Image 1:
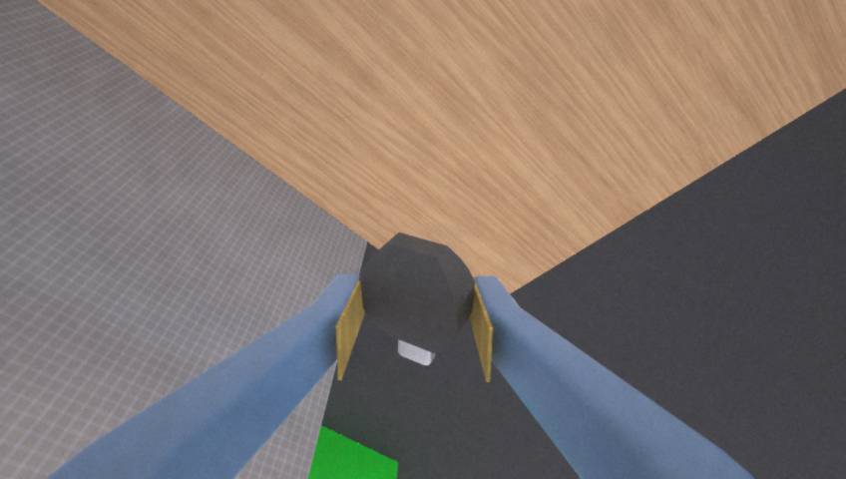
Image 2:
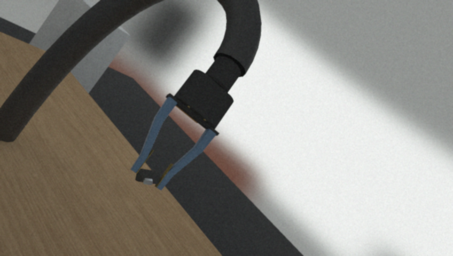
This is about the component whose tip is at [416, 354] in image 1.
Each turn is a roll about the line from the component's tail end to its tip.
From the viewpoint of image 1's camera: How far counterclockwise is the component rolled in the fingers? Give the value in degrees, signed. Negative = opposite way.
-27.1

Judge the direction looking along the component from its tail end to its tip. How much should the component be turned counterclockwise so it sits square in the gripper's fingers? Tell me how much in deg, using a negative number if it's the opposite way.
+27.1

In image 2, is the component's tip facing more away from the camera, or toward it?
toward

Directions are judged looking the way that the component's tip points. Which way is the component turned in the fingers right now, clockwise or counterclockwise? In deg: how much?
27.1° clockwise
